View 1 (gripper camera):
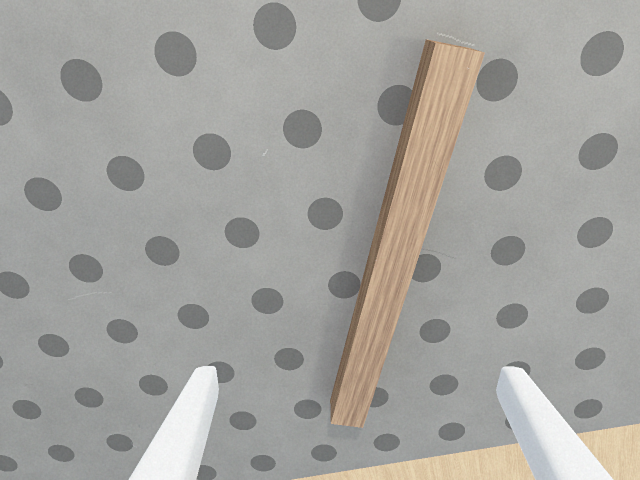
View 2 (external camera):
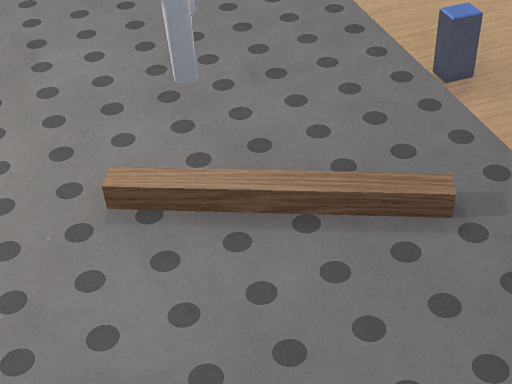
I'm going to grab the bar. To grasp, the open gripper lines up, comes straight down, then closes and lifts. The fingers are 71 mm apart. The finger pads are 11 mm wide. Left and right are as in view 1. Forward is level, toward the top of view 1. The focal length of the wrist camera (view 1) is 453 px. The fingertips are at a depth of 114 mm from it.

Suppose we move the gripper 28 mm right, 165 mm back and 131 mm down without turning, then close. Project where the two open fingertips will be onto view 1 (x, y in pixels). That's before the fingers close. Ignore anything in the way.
(322, 416) and (427, 416)

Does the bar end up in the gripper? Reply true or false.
false
